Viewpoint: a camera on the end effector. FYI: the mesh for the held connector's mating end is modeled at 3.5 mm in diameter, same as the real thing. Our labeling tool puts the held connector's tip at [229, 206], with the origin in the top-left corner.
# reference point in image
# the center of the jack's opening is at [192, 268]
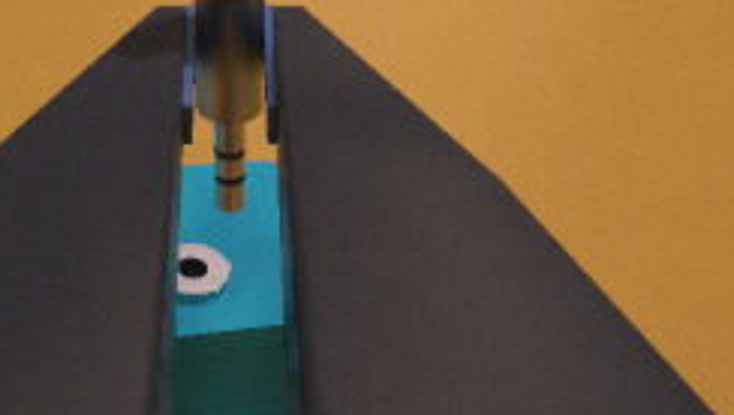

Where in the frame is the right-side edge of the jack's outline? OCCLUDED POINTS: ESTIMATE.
[208, 270]
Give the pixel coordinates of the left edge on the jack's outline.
[176, 266]
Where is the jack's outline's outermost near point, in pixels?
[190, 279]
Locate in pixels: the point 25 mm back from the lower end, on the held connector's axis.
[229, 20]
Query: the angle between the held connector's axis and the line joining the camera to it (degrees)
52°
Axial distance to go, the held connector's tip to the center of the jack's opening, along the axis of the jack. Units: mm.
16 mm
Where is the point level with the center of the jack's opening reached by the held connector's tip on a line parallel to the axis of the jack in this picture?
[217, 314]
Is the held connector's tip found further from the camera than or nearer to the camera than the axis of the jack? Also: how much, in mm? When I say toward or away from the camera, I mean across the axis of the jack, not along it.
Nearer, 8 mm
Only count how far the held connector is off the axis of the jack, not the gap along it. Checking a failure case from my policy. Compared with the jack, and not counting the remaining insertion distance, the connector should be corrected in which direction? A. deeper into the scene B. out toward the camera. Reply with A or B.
A
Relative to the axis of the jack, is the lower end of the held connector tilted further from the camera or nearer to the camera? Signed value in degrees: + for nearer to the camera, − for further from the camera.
-1
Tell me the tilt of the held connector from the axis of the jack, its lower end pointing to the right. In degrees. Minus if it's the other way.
5
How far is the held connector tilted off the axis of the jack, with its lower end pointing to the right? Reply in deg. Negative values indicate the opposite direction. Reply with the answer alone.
5
